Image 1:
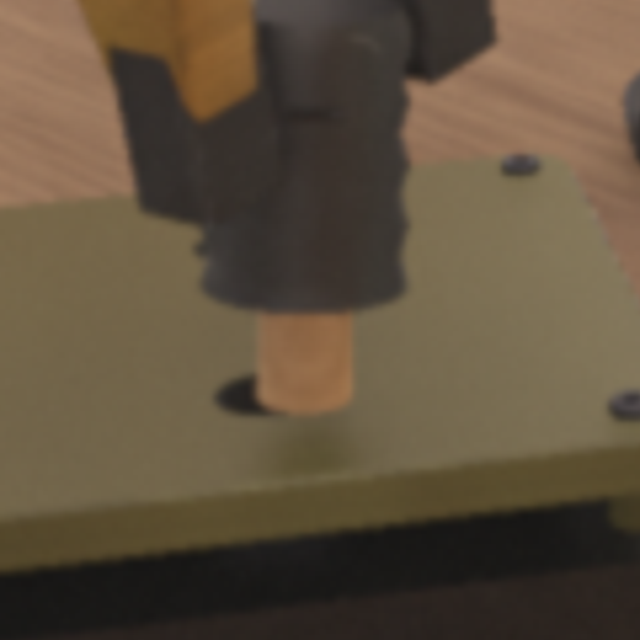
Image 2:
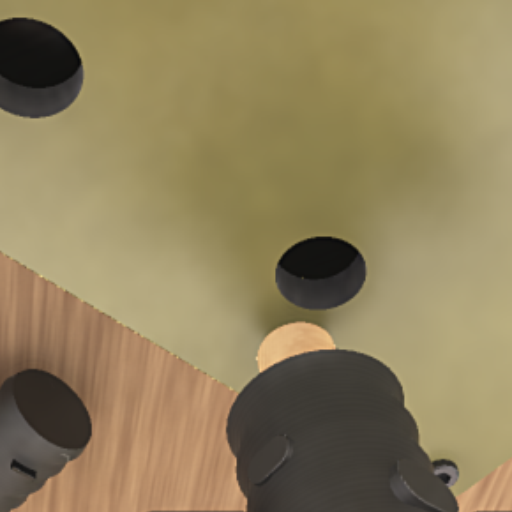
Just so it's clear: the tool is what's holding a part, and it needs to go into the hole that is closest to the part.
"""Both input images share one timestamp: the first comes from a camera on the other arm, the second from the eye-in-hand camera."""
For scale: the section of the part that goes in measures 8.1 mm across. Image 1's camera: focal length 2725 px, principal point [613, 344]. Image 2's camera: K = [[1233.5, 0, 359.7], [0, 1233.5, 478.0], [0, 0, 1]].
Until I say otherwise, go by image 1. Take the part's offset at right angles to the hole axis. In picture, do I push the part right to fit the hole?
No
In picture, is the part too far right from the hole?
Yes
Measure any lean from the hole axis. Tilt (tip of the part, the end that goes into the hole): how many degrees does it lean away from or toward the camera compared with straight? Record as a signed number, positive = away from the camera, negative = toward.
-5.5°
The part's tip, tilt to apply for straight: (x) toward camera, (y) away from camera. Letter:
y
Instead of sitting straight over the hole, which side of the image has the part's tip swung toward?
Left
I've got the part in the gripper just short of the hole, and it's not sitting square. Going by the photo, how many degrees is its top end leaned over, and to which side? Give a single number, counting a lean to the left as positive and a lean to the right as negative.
-5.0°
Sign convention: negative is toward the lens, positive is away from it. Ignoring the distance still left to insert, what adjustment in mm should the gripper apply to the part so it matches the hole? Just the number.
7.5
